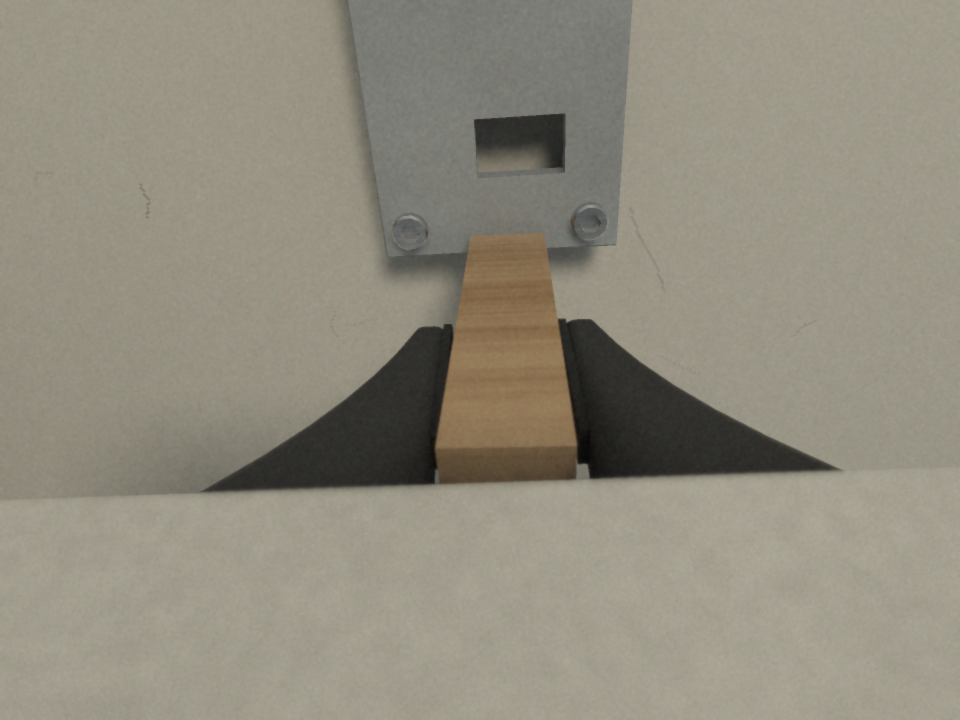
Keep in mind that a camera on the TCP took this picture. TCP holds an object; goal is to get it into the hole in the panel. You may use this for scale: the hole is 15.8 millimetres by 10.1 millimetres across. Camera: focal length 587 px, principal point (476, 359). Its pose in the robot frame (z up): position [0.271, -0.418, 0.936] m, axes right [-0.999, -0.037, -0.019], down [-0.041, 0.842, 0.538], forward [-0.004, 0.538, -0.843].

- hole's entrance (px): (520, 146)
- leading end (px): (508, 254)
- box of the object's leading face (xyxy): [470, 232, 544, 275]
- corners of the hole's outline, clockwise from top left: (473, 119), (565, 113), (564, 172), (477, 178)
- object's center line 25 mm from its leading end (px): (507, 313)
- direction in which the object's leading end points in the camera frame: [0.05, -0.52, 0.86]
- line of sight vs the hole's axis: 13.0°
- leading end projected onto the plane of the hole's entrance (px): (507, 251)
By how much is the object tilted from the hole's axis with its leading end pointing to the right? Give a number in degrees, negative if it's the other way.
1.5
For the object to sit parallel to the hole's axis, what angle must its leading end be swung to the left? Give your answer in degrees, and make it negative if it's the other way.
1.5
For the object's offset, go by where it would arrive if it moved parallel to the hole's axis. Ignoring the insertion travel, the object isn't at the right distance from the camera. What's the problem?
It's too far from the camera.
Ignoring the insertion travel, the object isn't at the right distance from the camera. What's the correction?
Bring it closer to the camera.
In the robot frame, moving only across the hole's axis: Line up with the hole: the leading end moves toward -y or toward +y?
-y
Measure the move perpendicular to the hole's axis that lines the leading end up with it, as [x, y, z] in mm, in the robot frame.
[-0.9, -19.6, 0.0]
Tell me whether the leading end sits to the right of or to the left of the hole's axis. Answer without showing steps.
left
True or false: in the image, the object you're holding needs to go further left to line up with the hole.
False
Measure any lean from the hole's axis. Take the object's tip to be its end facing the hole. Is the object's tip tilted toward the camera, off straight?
No.
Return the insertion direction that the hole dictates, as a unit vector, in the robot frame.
[0.00, 0.00, -1.00]
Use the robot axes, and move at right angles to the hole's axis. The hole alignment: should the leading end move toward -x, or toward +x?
-x
